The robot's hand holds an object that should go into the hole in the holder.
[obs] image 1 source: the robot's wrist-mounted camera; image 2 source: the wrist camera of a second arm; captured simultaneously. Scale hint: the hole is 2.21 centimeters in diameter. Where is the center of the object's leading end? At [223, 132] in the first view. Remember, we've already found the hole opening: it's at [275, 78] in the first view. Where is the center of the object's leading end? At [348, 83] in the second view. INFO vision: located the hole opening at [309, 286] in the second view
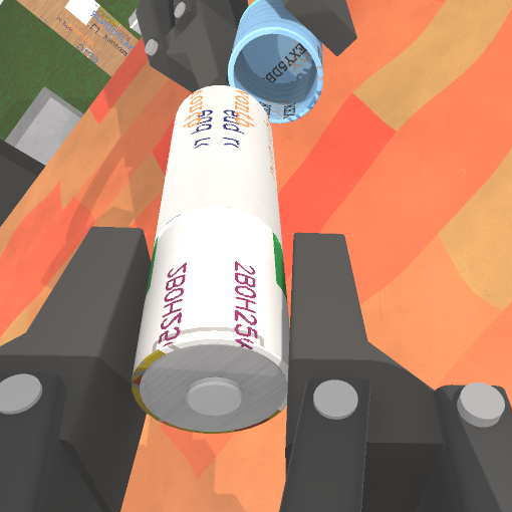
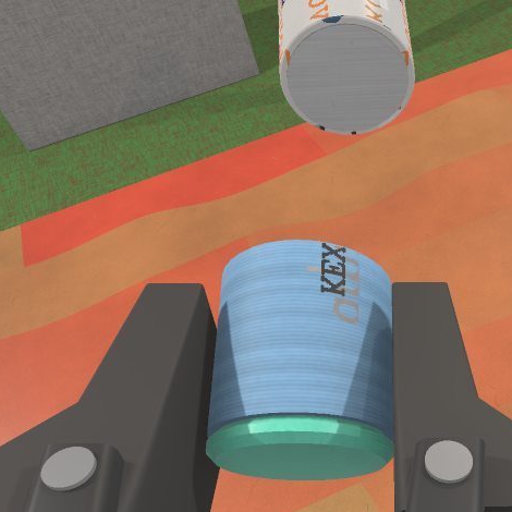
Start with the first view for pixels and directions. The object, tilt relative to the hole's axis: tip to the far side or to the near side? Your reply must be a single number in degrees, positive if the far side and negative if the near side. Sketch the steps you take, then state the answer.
Tip at [223, 132]
50 mm back along its center line: [218, 288]
If it were straight, that would be at [187, 290]
The difference has a component of 6.5 px to the near side
At about 4.55 px/mm, that's 6.5 / 4.55 = 1.4 mm
Its tail end leans asin(1.4 / 50) = 2° that way, so its tip points to the far side
Answer: +2
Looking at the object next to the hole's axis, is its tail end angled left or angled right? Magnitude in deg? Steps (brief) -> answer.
Tip at [223, 132]
50 mm back along its center line: [218, 288]
If it were straight, that would be at [187, 290]
The difference has a component of 30.4 px right
At about 6.57 px/mm, that's 30.4 / 6.57 = 4.6 mm
Its tail end leans asin(4.6 / 50) = 5° that way, so its tip points left
Answer: 5 degrees right
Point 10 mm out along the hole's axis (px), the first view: [273, 96]
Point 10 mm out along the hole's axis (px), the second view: [311, 229]
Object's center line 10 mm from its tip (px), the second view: [344, 39]
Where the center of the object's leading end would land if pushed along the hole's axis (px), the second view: [345, 257]
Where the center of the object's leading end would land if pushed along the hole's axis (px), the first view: [237, 72]
